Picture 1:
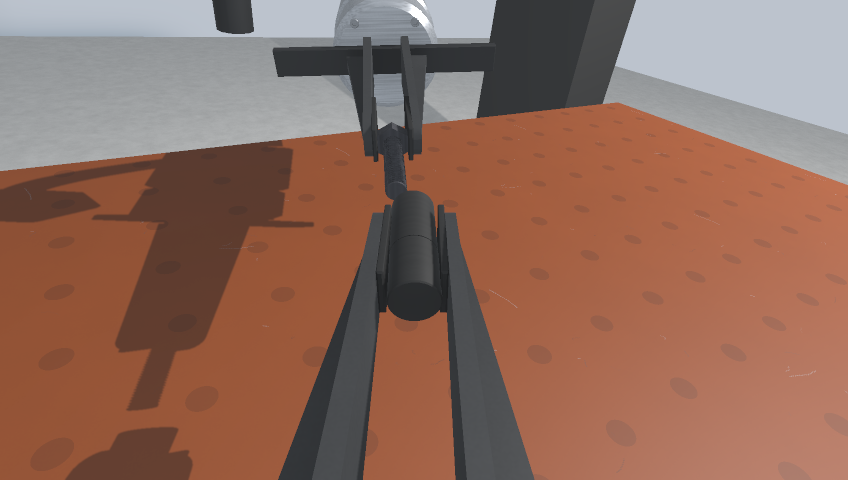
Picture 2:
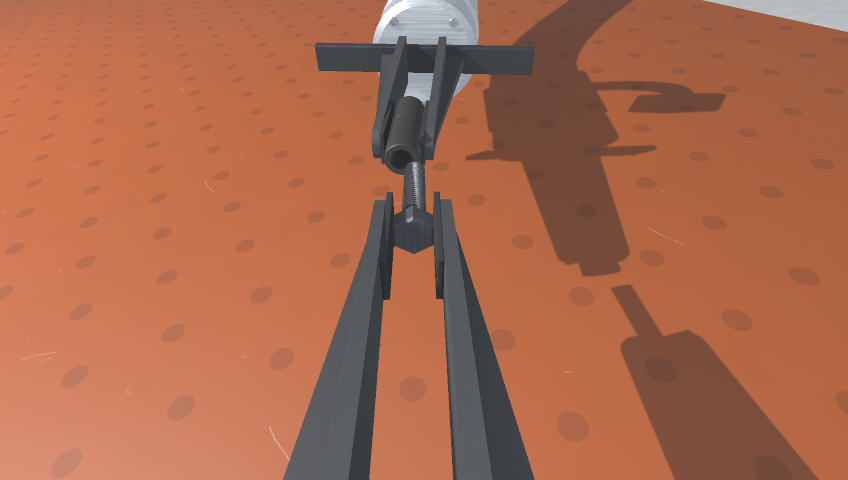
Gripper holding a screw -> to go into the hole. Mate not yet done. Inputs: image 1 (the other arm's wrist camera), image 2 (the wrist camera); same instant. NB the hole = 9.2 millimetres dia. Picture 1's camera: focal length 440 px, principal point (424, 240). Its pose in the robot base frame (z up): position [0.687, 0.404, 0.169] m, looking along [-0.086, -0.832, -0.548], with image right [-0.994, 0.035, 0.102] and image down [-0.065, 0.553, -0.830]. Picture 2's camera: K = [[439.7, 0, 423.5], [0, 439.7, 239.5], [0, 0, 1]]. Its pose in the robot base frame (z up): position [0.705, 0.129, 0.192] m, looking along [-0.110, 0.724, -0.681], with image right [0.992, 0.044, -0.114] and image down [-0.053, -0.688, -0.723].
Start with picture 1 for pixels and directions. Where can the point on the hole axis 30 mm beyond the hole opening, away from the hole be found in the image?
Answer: (412, 167)
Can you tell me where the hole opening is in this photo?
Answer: (412, 208)
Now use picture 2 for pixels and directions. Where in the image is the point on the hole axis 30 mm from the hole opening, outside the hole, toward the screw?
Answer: (394, 205)
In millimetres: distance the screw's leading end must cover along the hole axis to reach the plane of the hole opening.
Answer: 9.3 mm
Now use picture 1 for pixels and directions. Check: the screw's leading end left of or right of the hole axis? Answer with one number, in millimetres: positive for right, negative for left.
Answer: -5.7
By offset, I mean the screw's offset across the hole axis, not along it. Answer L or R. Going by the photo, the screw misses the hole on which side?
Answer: L
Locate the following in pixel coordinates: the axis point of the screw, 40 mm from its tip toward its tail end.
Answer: (392, 139)
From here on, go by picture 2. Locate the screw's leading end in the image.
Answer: (414, 170)
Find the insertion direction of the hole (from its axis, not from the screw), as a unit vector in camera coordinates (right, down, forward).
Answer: [0.05, -0.66, 0.75]
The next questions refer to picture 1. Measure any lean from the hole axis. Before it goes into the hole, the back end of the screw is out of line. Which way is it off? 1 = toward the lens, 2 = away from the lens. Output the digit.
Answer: 1
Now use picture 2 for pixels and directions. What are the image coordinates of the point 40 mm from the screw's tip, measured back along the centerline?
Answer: (413, 234)
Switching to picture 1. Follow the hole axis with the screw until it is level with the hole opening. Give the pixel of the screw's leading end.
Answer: (395, 205)
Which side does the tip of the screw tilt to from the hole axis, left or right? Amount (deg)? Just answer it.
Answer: right, 3°
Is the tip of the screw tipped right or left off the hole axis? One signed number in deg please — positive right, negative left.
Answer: 3
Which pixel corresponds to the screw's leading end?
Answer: (396, 191)
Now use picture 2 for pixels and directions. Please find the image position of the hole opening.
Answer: (401, 160)
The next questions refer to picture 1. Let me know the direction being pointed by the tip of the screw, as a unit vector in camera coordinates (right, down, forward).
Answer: [0.09, 0.64, -0.77]
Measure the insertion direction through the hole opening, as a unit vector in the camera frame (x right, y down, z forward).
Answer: [0.03, 0.59, -0.81]
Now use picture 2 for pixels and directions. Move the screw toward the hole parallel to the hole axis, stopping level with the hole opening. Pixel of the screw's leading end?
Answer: (416, 157)
